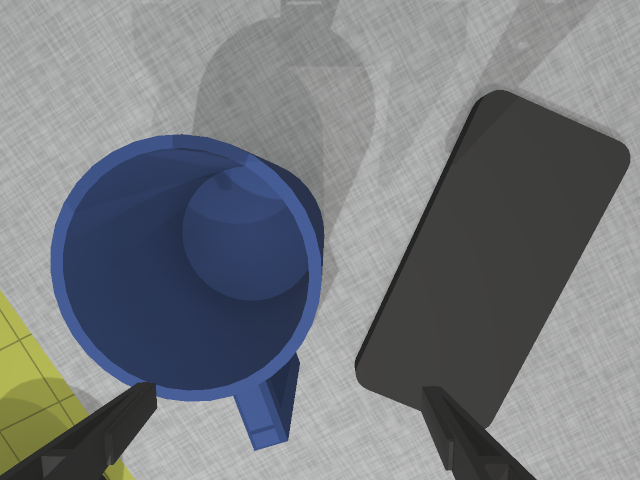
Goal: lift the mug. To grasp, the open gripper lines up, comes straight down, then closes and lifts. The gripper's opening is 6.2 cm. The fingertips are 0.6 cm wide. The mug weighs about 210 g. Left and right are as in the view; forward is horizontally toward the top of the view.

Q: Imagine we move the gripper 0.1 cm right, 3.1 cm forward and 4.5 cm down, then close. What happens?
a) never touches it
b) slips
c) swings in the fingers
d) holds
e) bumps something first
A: d

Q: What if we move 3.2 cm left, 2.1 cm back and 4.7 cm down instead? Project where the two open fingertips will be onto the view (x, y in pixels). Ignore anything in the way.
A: [132, 377] and [300, 380]

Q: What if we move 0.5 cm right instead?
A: [180, 395] and [444, 399]

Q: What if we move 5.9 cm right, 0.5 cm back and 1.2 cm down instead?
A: [396, 392] and [633, 395]
